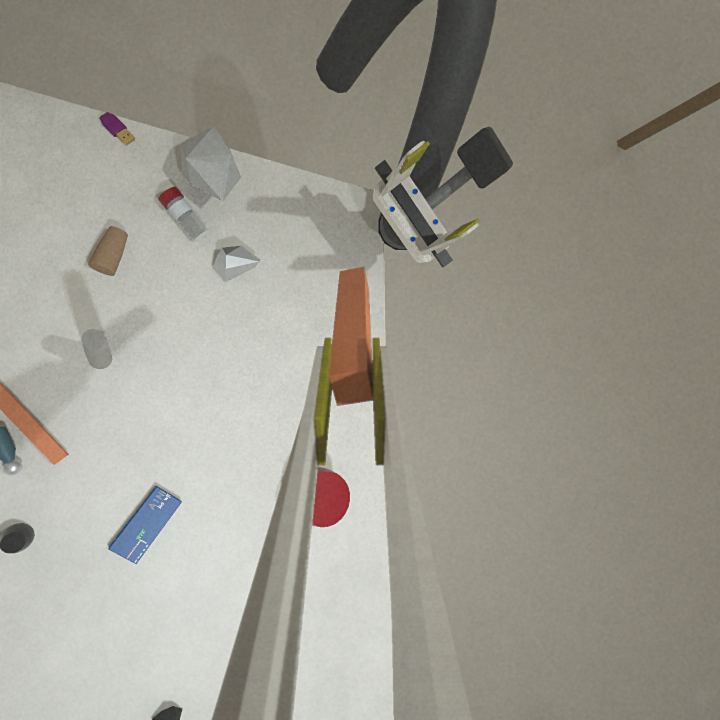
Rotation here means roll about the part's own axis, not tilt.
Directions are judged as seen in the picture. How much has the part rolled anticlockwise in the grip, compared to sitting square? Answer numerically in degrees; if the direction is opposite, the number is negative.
11.0
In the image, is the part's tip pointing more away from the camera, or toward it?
away
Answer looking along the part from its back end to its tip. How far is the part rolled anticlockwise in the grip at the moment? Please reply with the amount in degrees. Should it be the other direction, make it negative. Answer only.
11.0
